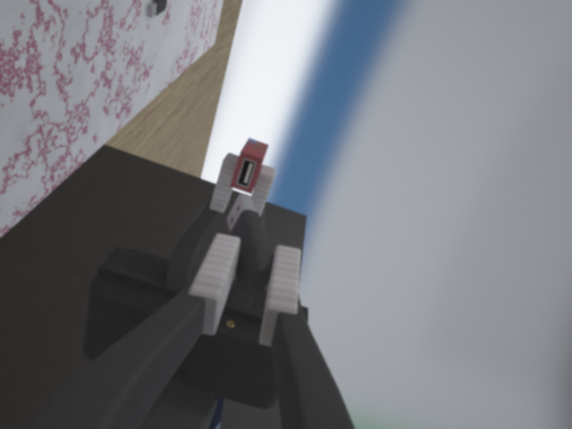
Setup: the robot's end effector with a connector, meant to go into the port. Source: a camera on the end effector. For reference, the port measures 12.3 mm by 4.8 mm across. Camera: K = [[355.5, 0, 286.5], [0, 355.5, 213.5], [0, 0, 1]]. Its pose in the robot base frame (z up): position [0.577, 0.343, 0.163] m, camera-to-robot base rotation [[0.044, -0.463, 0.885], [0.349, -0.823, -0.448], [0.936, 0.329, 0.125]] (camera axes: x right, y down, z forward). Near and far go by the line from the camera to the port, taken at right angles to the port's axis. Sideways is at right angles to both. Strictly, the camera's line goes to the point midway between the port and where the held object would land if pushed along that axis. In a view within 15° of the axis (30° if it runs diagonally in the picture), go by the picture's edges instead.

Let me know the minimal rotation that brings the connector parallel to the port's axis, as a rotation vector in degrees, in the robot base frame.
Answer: [0, -20, -1]

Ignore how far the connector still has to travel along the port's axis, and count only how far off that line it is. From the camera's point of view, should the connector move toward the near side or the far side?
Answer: Toward the near side.

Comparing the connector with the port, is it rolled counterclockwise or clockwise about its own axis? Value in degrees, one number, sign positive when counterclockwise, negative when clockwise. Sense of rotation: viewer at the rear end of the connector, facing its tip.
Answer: -9

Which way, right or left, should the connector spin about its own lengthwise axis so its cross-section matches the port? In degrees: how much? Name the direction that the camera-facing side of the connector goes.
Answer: 9° left

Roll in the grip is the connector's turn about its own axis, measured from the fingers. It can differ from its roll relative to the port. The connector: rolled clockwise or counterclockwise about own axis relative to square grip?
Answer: clockwise

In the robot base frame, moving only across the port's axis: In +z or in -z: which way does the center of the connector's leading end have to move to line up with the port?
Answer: -z

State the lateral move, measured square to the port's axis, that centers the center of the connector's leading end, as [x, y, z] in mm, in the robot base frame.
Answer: [0.1, 1.1, -2.8]

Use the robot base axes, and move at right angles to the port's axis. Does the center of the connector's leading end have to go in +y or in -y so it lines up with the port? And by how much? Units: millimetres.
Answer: 1.1 mm +y

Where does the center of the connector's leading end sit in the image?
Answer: [238, 207]

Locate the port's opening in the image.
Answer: [246, 173]

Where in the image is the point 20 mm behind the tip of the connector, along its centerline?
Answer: [247, 239]

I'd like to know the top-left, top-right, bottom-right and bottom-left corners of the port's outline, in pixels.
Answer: [244, 159], [255, 162], [247, 186], [237, 183]

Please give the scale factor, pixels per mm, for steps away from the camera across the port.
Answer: 2.0

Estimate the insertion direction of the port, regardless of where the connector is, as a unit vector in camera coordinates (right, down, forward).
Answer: [0.07, -0.45, 0.89]

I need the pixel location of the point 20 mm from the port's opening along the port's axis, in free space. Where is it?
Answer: [237, 190]

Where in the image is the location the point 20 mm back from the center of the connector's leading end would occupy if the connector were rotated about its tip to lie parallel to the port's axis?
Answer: [226, 234]

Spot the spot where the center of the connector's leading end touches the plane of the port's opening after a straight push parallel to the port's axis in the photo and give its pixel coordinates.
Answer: [251, 177]
